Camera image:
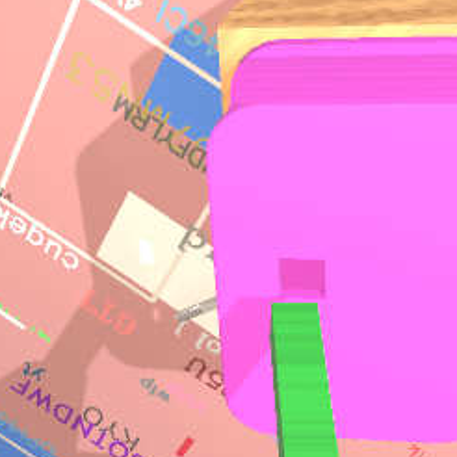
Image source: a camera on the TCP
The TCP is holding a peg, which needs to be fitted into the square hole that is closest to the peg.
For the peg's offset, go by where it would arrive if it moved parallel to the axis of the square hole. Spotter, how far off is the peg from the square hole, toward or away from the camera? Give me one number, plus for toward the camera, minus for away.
-0.9 mm
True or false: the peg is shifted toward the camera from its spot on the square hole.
False
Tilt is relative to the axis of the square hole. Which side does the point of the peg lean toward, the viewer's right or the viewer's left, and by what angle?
The viewer's left, 10°
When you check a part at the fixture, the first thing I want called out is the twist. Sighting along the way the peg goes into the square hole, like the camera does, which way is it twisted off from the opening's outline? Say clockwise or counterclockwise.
clockwise
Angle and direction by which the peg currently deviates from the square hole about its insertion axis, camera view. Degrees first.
5° clockwise
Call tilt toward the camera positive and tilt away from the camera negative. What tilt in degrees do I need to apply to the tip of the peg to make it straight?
-4°
